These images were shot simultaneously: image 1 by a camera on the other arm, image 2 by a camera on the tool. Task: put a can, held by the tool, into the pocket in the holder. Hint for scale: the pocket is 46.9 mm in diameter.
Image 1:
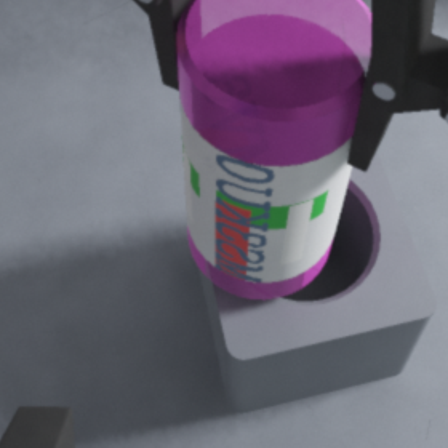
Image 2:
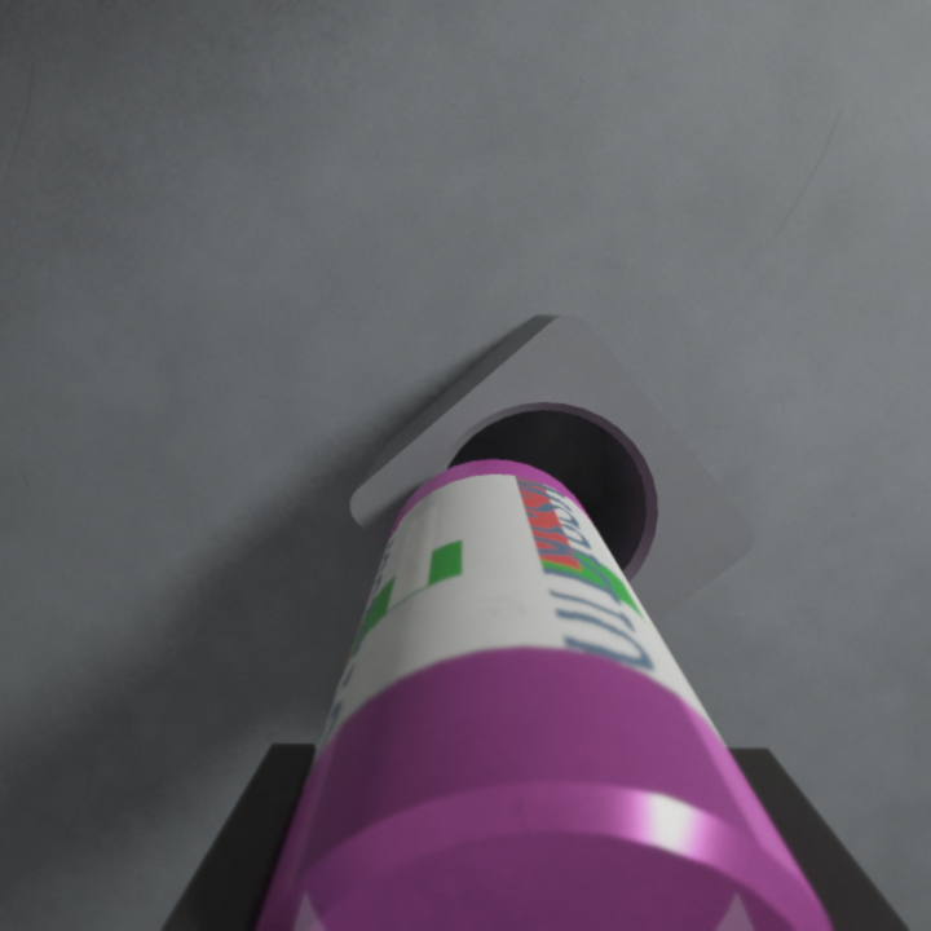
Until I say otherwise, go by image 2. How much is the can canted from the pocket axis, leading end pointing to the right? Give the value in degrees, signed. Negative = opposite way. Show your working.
Leading end at (491, 558)
50 mm back along its center line: (505, 686)
If it were straight, that would be at (498, 686)
The difference has a component of 6.5 px to the right
At about 6.88 px/mm, that's 6.5 / 6.88 = 0.9 mm
Its rear end leans asin(0.9 / 50) = 1° that way, so its leading end points to the left
Answer: -1

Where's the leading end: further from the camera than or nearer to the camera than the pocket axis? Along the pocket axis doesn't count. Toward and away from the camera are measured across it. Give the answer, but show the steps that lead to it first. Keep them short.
Image 2: leading end at (491, 558), pocket at (542, 516)
Image 1: leading end at (259, 232), pocket at (301, 229)
Let g be the gap along the axis, d the offset away from image 2's camera, and s the offset to the right in image 2
s ≈ -12.5 mm
In image 2 it looks 5.5 mm out along the axis: 0.32 g + 0.94 d + 0.13 s = 5.5
In image 1 it looks -3.4 mm out along the axis: 0.46 g - 0.88 d - 0.11 s = -3.4
Solving: g = 2.5 mm, d = 6.7 mm
Answer: Further

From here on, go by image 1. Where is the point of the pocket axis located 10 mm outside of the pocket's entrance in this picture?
(304, 214)

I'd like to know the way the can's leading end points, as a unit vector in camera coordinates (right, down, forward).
[-0.03, 0.62, 0.79]

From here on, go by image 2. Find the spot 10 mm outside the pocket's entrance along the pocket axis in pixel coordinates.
(546, 531)

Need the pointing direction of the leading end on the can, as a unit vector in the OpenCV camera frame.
[0.00, -0.23, 0.97]

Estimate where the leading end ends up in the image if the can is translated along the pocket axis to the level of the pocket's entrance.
(491, 553)

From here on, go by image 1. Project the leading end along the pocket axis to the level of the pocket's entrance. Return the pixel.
(259, 236)

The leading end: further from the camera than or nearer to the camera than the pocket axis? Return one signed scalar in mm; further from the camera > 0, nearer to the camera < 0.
-4.4

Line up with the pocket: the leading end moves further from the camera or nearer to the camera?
Further

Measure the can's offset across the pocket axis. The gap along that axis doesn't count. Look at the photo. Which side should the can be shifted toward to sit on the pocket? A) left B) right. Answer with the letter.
B

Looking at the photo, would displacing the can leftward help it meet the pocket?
No
